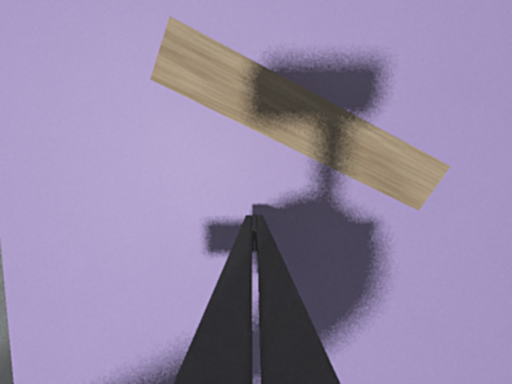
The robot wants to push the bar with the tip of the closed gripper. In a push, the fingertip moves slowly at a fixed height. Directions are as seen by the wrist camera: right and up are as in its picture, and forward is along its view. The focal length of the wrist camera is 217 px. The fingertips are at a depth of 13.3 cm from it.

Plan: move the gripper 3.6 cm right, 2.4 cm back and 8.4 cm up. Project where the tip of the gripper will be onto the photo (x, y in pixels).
(325, 64)

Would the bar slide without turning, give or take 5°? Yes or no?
No
